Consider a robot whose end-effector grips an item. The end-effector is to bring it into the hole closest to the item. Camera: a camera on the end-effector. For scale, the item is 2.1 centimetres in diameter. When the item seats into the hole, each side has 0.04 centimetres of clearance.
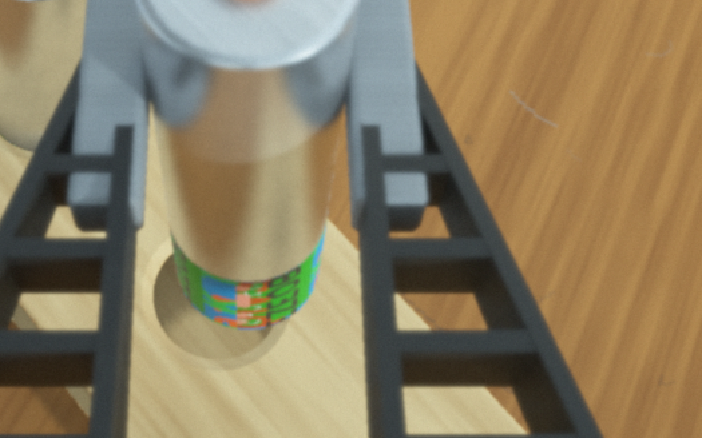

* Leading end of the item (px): (247, 260)
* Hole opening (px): (217, 294)
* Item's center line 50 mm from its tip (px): (247, 82)
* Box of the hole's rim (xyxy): [153, 233, 280, 358]
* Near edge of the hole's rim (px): (195, 354)
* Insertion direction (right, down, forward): [-0.13, 0.49, 0.86]
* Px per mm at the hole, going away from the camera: 5.7
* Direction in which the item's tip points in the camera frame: [0.00, 0.54, 0.84]
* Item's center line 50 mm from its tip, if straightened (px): (307, 104)
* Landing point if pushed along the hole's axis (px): (225, 317)
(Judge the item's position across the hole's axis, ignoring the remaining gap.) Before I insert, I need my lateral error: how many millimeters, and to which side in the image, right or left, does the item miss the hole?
2.7 mm, right
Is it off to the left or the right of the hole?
right
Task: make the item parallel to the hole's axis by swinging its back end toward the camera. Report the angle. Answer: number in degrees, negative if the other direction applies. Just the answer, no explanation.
0
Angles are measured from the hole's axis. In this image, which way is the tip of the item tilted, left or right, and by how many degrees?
Right, 8 degrees
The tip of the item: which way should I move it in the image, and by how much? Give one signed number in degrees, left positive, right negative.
8°
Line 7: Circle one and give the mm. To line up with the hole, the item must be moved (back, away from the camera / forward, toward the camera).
Back, away from the camera, 3.3 mm
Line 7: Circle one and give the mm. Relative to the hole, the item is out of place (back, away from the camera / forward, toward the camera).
Forward, toward the camera, 3.3 mm
